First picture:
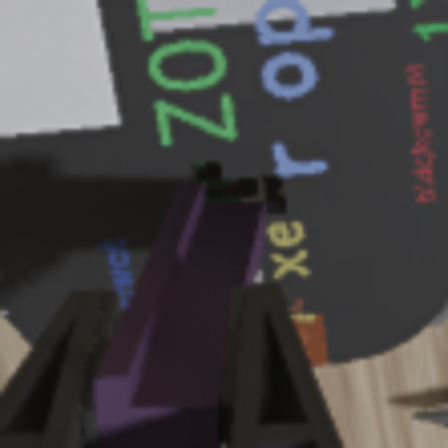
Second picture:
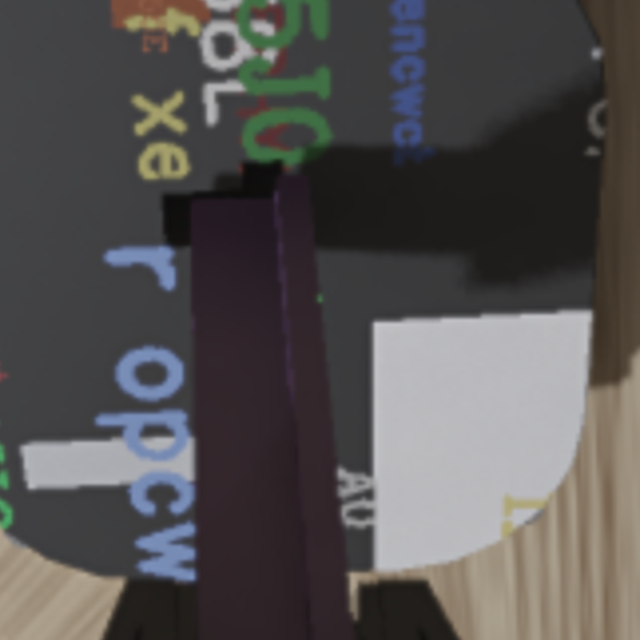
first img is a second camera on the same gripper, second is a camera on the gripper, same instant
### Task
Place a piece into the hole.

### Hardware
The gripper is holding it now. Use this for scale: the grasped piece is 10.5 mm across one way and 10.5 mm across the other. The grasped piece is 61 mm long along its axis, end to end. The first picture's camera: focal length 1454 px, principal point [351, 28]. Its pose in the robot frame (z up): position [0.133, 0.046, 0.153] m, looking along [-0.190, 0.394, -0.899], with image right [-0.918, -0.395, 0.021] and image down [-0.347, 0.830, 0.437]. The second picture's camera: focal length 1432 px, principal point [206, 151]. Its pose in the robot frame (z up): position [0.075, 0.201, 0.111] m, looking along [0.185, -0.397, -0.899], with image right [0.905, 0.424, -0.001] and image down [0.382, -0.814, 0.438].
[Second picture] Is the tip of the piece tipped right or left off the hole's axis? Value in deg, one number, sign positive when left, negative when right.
0
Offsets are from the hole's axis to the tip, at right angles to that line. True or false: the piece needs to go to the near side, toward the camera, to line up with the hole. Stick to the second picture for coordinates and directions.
False
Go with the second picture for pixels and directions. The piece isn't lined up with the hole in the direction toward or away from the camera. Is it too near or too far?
Too near
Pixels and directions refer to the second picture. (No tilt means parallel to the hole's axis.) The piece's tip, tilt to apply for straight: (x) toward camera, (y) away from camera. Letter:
y
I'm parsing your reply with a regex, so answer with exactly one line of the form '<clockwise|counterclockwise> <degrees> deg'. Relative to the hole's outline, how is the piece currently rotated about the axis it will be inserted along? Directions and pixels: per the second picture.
clockwise 4 deg
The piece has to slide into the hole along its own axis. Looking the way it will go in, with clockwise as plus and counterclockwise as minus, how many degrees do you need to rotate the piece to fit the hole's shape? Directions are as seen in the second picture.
-4°
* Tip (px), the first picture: [223, 220]
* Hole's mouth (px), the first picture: [240, 197]
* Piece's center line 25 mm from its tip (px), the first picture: [203, 288]
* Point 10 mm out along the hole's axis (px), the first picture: [236, 241]
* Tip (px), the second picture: [247, 218]
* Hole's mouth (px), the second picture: [224, 217]
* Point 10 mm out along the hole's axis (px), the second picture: [225, 273]
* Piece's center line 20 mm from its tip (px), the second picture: [257, 392]
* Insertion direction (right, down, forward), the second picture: [0.00, -0.44, 0.90]
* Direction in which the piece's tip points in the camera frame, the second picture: [-0.02, -0.67, 0.74]
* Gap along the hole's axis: 2.8 mm
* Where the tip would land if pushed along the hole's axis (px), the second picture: [247, 203]
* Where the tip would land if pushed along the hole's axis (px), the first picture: [225, 208]
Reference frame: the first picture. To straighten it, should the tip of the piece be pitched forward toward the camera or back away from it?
The tip should be pitched forward toward the camera.
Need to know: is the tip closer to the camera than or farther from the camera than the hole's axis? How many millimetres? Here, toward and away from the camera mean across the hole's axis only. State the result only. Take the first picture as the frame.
1.8 mm farther
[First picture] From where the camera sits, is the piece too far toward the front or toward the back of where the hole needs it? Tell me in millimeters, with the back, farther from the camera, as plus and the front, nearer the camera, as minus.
+1.8 mm
